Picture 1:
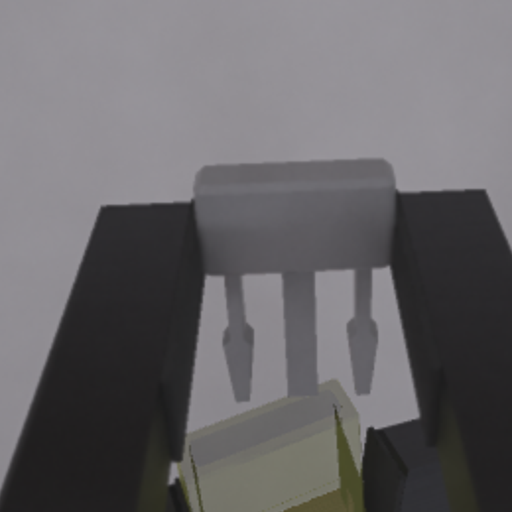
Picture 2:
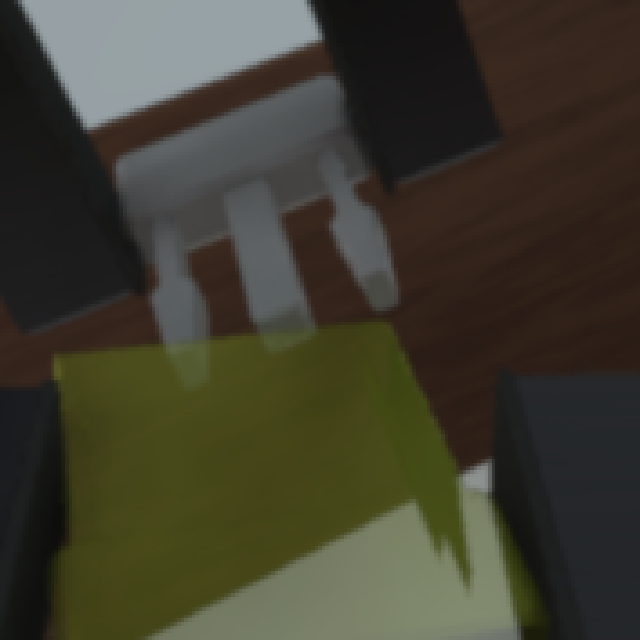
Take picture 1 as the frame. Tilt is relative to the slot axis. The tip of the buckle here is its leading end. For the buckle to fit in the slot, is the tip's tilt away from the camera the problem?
Yes
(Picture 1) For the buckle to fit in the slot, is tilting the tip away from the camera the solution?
No
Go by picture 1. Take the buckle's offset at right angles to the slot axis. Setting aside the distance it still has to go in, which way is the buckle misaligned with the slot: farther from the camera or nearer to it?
Farther
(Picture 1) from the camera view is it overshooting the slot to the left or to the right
to the right
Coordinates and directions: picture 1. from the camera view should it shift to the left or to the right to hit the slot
to the left
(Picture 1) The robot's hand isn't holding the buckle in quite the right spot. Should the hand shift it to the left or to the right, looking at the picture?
It should shift it to the left.
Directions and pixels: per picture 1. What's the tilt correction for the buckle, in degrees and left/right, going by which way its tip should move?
2° right
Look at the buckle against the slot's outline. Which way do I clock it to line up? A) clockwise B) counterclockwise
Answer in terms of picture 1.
B
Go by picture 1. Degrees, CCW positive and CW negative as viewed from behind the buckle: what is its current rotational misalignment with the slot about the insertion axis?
-21°
